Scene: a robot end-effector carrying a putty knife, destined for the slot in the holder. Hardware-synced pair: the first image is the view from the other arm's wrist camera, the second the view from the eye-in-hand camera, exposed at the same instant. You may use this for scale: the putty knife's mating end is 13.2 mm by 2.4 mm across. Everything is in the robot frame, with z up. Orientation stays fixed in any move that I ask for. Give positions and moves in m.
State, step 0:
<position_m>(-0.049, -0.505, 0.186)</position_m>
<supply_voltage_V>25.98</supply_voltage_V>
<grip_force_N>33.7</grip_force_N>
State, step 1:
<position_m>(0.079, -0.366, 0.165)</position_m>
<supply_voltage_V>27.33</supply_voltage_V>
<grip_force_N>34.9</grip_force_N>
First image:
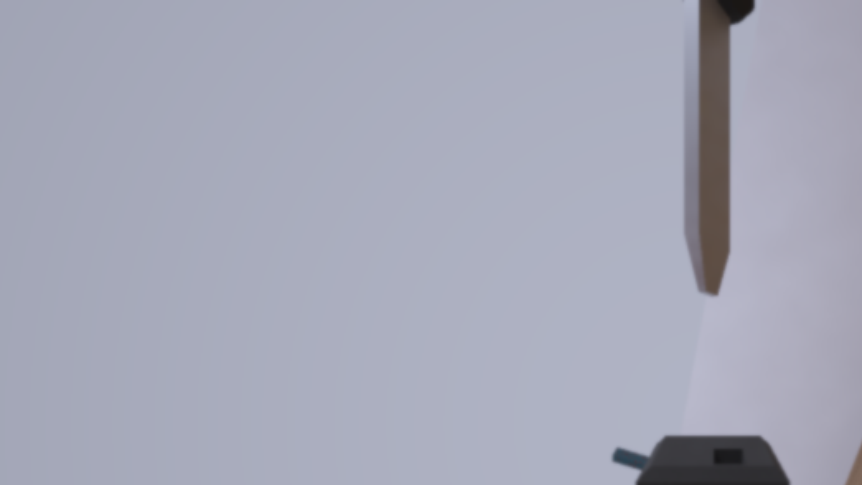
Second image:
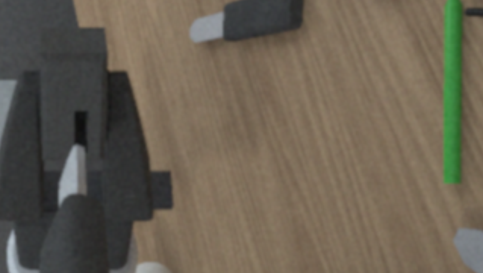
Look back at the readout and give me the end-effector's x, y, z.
(0.079, -0.366, 0.165)

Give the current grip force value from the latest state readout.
34.9 N

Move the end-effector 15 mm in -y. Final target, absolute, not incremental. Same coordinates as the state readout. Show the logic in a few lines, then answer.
Now at (0.079, -0.366, 0.165)
Move by (0.000, -0.015, 0.000)
x: 0.079 + 0.000 = 0.079
y: -0.366 - 0.015 = -0.381
z: 0.165 + 0.000 = 0.165
Answer: (0.079, -0.381, 0.165)

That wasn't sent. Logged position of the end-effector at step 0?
(-0.049, -0.505, 0.186)
